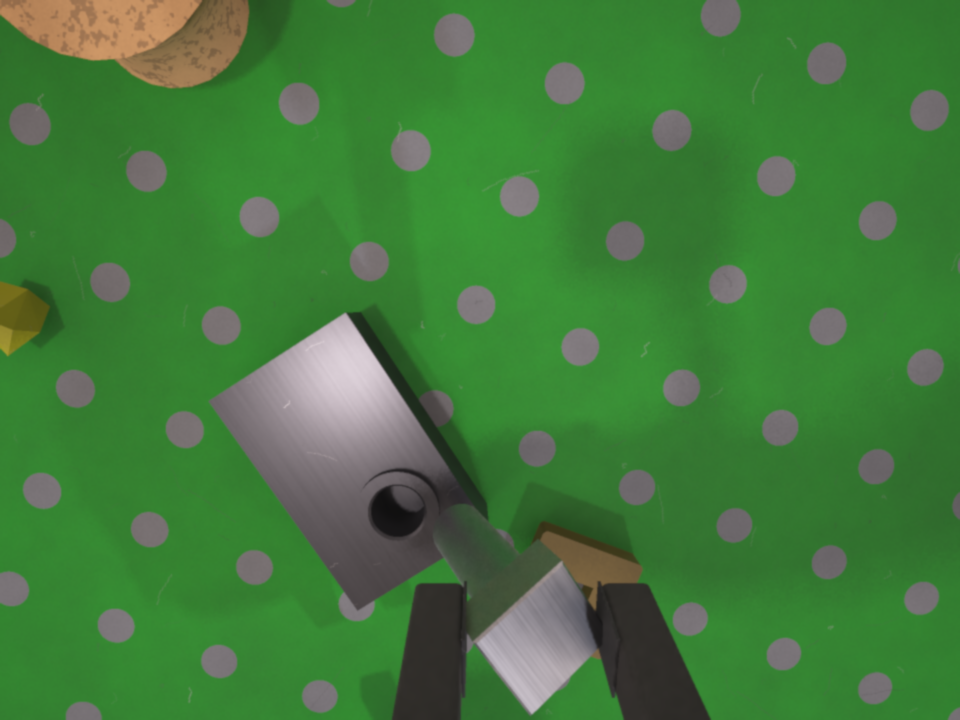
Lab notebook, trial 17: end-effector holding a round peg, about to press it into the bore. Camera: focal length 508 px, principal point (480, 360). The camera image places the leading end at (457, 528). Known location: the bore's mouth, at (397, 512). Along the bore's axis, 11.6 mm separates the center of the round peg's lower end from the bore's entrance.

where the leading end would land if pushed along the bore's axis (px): (458, 512)
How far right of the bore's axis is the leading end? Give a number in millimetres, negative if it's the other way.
19.4
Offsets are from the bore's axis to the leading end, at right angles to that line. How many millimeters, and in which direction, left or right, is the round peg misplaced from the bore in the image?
19.4 mm, right
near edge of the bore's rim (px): (402, 487)
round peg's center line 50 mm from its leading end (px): (534, 624)
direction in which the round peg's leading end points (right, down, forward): [-0.37, -0.10, 0.92]
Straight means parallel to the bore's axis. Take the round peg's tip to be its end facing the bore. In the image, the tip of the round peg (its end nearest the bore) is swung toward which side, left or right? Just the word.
left
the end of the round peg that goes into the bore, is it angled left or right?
left
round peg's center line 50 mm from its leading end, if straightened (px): (451, 634)
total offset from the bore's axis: 19.7 mm
